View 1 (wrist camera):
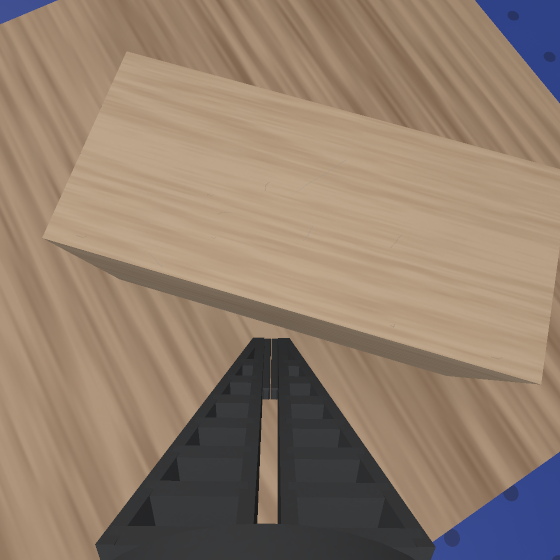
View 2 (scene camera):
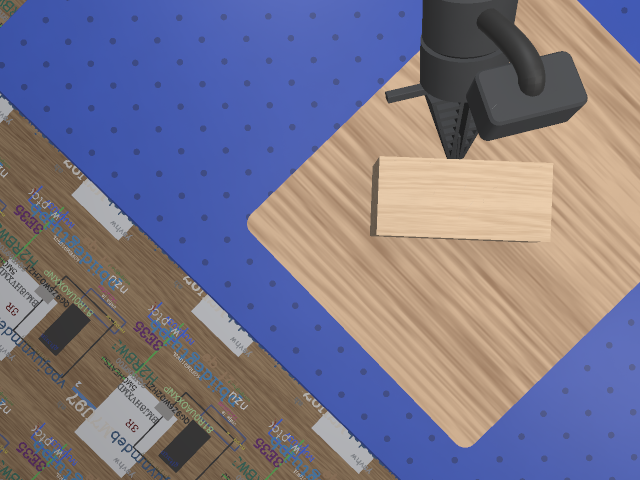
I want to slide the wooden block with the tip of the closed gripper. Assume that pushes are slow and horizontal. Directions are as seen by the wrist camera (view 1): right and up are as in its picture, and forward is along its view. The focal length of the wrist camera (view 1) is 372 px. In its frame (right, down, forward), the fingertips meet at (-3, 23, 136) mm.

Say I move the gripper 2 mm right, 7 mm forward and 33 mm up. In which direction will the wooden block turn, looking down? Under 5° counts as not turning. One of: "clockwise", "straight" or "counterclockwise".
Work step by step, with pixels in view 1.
The push goes from (271, 342) to (276, 253).
In view 1, it goes mostly up.
The center of mass is at (307, 234). Projected to the push's height, it's at (303, 246).
The push's line passes left of the center of mass.
Pushing up, left of the center of mass, turns it clockwise.
Answer: clockwise

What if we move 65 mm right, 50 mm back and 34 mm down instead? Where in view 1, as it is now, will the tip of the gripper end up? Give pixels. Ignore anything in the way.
(547, 525)
